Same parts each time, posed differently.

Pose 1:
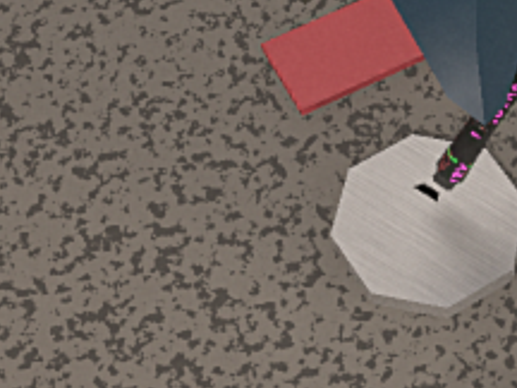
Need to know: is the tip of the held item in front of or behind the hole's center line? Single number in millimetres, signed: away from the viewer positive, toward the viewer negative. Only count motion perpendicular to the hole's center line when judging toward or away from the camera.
-2
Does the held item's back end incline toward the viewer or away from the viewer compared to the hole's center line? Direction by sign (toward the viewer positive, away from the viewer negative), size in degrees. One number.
-1
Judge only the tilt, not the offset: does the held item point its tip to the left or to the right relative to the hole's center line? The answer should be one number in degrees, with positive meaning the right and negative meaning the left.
-21
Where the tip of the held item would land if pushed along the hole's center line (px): (441, 198)

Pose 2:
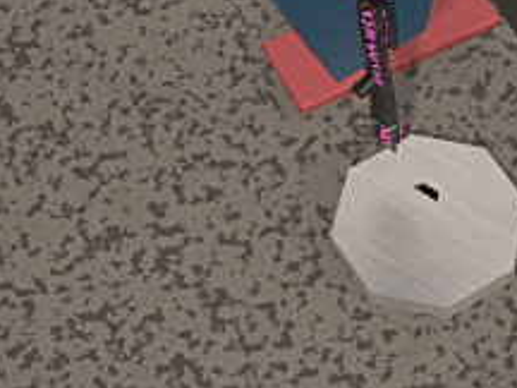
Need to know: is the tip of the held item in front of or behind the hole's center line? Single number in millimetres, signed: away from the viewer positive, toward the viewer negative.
5
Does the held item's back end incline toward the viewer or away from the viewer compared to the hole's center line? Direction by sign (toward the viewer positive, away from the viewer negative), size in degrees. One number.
2
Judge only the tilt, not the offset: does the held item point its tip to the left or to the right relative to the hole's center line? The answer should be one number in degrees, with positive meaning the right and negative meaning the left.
2
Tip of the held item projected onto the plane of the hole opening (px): (392, 176)

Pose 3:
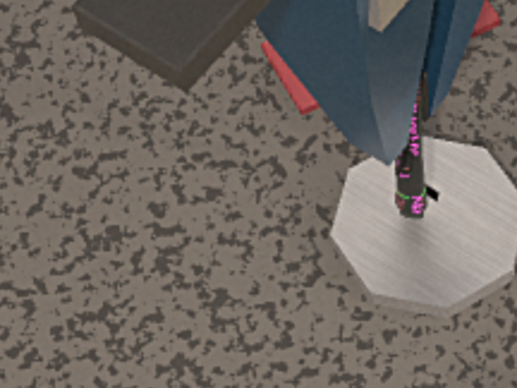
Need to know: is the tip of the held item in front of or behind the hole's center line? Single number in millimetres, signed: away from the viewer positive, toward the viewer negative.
-8
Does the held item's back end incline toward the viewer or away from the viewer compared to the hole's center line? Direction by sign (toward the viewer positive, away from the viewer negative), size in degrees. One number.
0
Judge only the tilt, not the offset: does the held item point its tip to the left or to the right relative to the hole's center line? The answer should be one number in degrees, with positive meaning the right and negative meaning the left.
0
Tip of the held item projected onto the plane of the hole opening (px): (412, 217)

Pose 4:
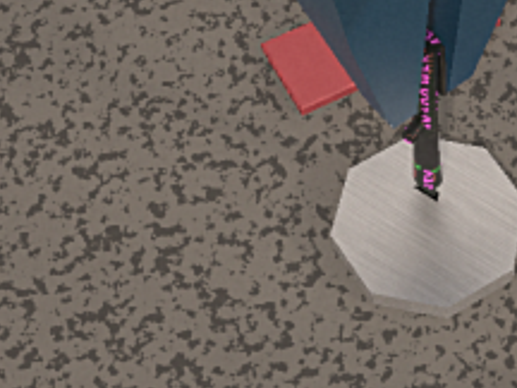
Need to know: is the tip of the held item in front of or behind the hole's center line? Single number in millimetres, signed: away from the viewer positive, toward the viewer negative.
0
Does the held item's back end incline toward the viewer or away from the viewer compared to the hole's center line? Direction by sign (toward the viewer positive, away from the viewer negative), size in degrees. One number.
0
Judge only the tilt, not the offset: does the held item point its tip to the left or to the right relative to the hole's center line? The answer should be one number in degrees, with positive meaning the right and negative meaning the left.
0
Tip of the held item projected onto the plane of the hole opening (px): (428, 191)

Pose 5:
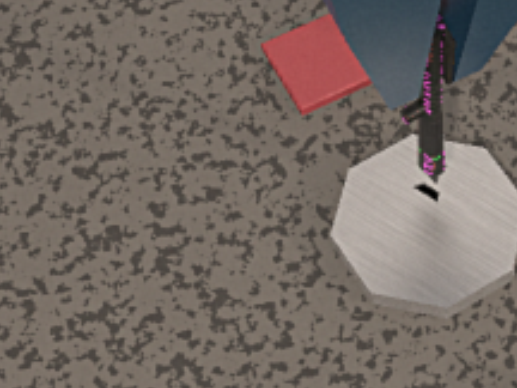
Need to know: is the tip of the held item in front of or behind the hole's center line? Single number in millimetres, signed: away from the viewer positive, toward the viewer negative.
-1
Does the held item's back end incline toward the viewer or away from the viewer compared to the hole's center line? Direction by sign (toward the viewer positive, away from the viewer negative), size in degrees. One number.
0
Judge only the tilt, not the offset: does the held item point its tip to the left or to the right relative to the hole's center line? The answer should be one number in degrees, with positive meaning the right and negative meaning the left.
0
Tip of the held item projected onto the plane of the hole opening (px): (432, 194)

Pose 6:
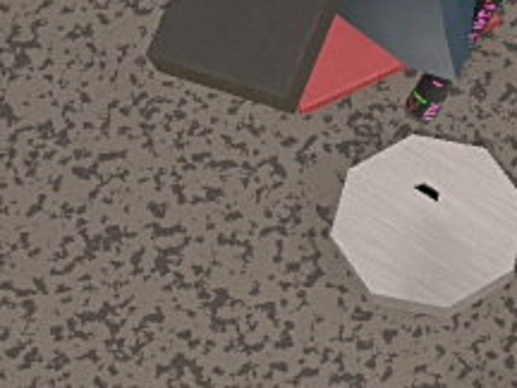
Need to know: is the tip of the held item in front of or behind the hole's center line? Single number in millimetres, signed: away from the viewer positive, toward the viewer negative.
4
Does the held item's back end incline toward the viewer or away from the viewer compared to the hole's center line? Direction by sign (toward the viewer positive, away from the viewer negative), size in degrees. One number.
9
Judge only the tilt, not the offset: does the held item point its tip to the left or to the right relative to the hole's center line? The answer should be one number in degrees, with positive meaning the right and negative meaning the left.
-14
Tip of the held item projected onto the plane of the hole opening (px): (419, 178)

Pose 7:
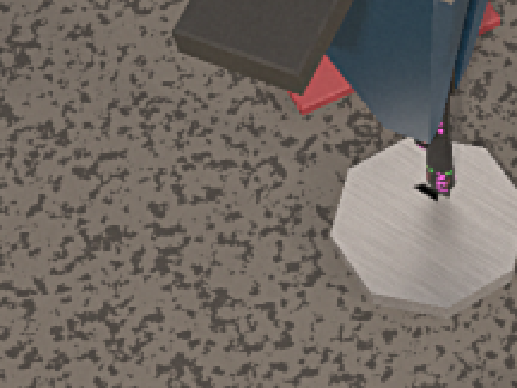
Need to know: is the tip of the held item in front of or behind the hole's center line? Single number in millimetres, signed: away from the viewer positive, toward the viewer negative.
-2
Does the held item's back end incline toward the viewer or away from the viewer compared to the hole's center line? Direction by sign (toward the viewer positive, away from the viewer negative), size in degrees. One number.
1
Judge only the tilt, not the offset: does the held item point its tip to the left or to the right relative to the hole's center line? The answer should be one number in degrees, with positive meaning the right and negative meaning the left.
1
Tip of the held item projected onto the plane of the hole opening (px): (441, 196)

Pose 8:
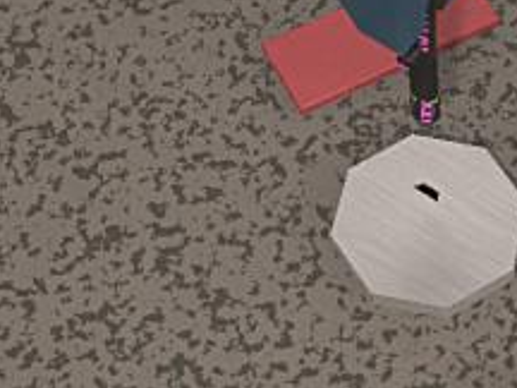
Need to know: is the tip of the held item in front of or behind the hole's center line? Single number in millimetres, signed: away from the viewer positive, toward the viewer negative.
0
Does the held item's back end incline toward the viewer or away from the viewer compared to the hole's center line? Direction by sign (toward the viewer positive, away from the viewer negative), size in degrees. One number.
0
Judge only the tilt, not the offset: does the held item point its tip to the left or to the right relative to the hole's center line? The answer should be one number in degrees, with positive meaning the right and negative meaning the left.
0
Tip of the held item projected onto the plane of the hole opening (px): (428, 191)
